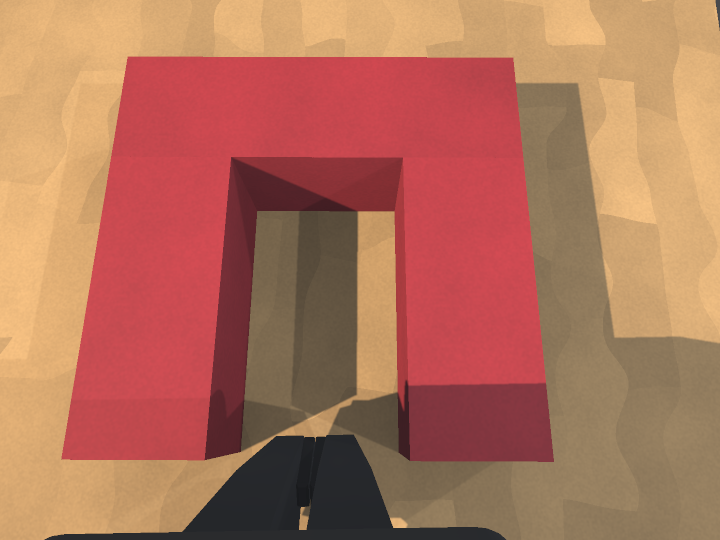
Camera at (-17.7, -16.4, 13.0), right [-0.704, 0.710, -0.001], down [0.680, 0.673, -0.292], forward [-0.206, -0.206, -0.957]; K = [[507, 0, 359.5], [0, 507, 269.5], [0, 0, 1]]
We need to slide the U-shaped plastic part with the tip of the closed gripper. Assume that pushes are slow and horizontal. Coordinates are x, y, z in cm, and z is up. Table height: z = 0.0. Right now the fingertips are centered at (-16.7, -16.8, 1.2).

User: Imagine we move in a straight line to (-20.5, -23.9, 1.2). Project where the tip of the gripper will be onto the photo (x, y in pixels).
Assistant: (233, 139)

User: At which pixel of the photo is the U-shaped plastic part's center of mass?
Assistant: (320, 234)

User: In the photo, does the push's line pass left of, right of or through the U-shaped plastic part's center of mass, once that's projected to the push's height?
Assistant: Left of it

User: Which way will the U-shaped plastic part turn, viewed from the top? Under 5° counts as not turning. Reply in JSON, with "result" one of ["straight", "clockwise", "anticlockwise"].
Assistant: {"result": "clockwise"}

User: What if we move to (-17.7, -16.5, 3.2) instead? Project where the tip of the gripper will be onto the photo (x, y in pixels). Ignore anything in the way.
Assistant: (352, 420)
